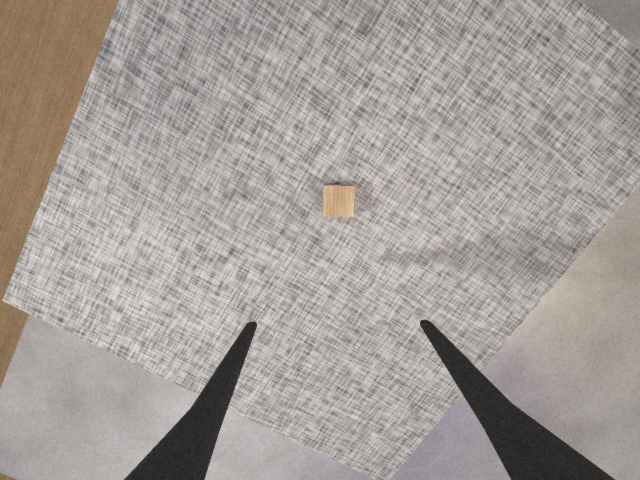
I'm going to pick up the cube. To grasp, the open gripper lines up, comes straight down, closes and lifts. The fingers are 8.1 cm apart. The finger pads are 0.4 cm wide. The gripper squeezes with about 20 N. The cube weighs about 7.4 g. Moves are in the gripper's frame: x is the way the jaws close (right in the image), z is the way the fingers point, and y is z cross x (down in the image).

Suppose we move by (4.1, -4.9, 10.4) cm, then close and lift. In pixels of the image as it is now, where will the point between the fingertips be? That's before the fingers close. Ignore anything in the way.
(380, 202)

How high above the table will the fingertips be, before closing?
0.7 cm

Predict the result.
A finger hits the cube on the way in.

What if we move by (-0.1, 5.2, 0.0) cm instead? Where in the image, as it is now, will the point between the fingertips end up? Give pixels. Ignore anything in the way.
(336, 411)

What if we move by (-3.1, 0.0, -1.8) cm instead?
(271, 346)

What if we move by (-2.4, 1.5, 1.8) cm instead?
(294, 332)

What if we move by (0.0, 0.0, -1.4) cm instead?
(340, 339)
